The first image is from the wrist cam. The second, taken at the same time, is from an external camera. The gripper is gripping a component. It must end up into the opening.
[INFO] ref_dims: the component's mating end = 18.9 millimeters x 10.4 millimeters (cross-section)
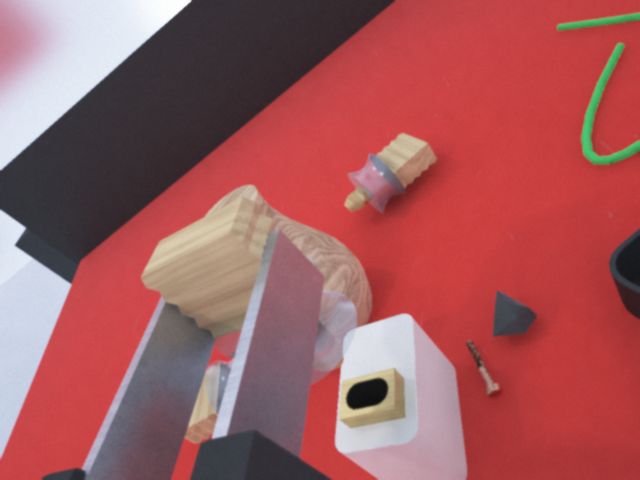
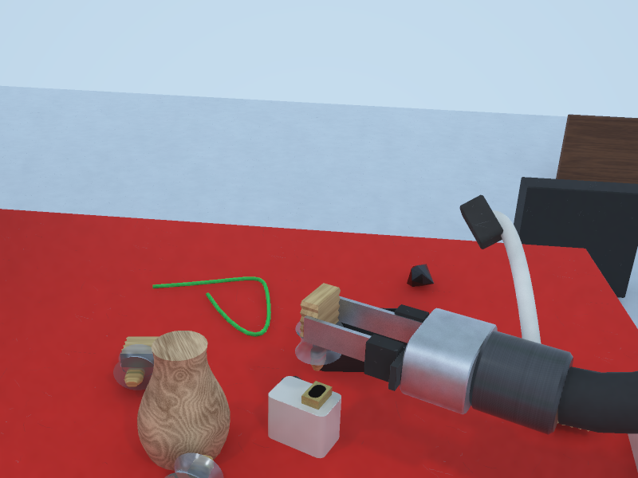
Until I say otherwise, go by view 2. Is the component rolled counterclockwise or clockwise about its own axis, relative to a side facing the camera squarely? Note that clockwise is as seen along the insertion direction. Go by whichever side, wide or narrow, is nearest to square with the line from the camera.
clockwise
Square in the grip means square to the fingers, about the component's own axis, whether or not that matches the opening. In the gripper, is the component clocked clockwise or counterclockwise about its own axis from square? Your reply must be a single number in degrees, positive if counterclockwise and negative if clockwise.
0
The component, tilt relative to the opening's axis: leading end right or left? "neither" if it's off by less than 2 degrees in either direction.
neither
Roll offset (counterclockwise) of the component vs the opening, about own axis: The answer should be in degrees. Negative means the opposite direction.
0
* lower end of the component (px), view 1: (331, 362)
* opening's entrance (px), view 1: (366, 393)
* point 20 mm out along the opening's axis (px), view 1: (340, 370)
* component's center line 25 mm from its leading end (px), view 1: (293, 329)
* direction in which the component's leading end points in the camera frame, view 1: [0.57, 0.63, 0.52]
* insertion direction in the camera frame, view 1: [0.57, 0.63, 0.52]
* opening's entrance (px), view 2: (317, 391)
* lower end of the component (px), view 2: (318, 367)
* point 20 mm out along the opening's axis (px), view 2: (317, 373)
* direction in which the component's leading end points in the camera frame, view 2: [-0.03, 0.91, 0.41]
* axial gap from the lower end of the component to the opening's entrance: 26.5 mm
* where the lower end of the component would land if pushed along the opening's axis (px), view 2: (317, 391)
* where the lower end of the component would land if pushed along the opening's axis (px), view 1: (366, 393)
